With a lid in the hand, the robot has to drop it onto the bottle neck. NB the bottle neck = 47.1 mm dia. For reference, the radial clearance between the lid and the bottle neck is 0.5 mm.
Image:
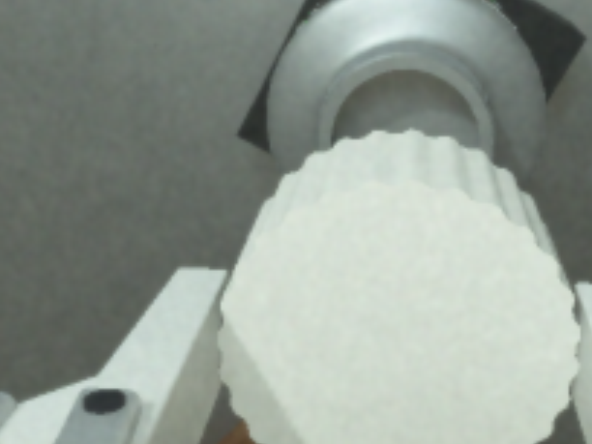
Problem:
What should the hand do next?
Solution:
It's lined up and straight, so guide it straight on.
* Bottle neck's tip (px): [405, 143]
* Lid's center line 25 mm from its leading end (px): [398, 347]
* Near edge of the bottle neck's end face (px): [409, 56]
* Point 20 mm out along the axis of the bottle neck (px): [404, 165]
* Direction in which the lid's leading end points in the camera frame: [0.01, -0.36, 0.93]
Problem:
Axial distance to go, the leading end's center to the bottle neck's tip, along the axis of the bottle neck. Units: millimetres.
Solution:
Can't tell exactly at this size: about 67 to 92 mm. A closer look would settle it.
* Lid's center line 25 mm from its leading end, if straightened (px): [396, 347]
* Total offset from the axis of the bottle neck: 0.1 mm
